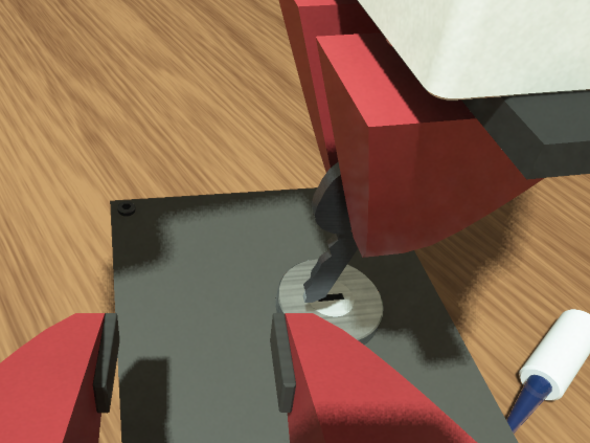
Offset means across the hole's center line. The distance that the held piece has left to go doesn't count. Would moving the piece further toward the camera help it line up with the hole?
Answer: No

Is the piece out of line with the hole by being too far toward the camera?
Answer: Yes

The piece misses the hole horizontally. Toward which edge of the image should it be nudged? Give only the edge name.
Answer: right

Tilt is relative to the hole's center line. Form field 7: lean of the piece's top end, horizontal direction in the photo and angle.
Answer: Right, 10°

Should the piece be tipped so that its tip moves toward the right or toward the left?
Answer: Its tip should move toward the right.

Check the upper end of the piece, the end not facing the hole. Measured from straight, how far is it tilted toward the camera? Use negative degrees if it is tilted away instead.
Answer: 4°

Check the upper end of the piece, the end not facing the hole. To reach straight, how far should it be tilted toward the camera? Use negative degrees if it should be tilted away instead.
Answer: -4°
